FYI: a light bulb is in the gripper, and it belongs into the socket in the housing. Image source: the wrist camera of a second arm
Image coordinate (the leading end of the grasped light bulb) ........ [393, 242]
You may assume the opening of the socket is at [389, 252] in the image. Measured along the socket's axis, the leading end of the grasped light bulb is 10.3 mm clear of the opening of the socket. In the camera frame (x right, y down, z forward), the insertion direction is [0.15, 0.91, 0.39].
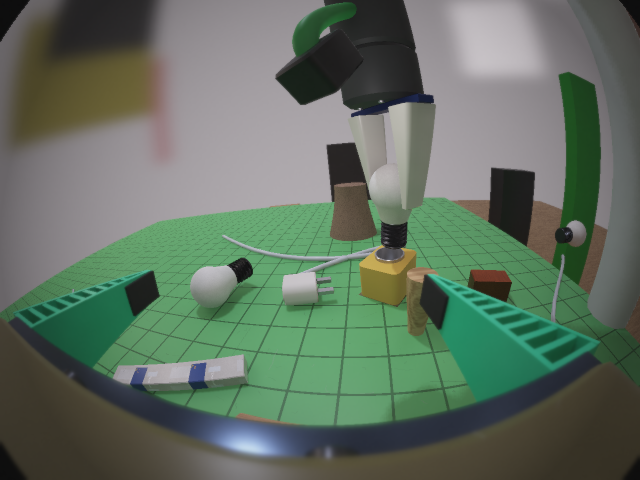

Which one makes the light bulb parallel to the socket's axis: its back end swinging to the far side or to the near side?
Far side

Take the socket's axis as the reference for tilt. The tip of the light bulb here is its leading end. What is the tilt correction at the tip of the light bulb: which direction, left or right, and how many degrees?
Right, 3°

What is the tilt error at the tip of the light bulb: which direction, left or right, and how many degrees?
Left, 3°
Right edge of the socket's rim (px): [403, 252]
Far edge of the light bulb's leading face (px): [393, 236]
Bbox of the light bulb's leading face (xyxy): [381, 236, 405, 249]
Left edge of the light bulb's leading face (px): [381, 242]
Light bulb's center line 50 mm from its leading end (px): [394, 193]
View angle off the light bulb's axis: 59°
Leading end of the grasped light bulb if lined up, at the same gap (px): [389, 243]
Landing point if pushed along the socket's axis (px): [394, 252]
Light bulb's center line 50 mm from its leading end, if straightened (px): [391, 191]
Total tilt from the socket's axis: 7°
